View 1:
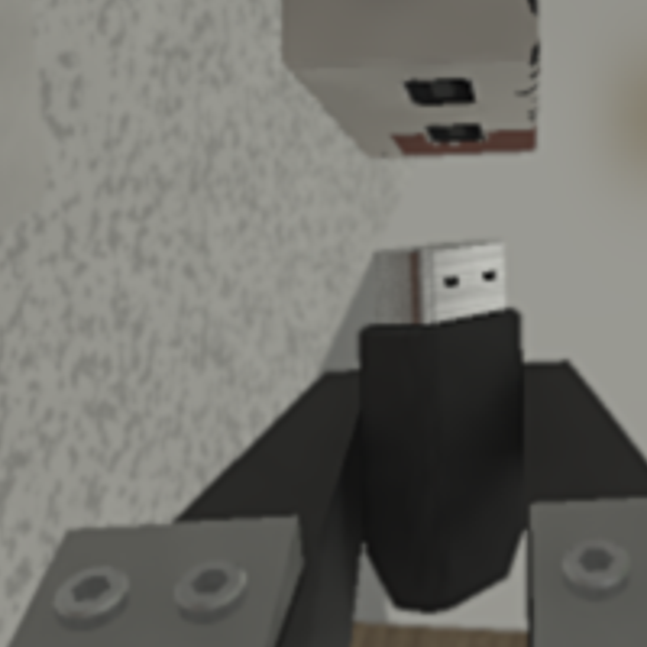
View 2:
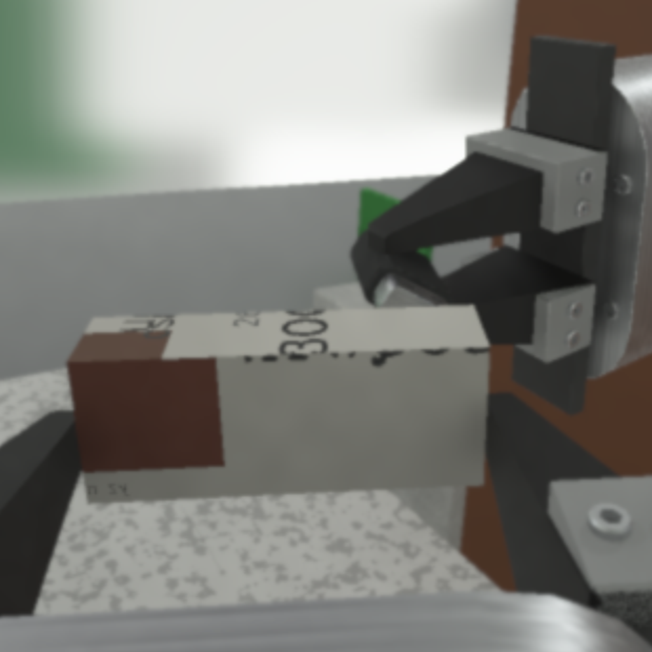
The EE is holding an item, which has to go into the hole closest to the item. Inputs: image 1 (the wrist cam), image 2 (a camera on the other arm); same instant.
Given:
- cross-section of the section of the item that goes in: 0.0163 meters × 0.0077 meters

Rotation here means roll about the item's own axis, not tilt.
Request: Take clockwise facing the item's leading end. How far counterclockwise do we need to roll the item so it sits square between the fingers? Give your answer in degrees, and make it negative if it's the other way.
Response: +32
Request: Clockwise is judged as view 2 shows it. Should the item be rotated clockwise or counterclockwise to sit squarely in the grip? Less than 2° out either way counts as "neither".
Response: counterclockwise
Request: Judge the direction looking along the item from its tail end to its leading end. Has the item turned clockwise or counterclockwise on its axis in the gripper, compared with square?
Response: counterclockwise
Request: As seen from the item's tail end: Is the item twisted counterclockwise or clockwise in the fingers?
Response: counterclockwise
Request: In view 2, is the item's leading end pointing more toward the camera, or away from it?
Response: toward
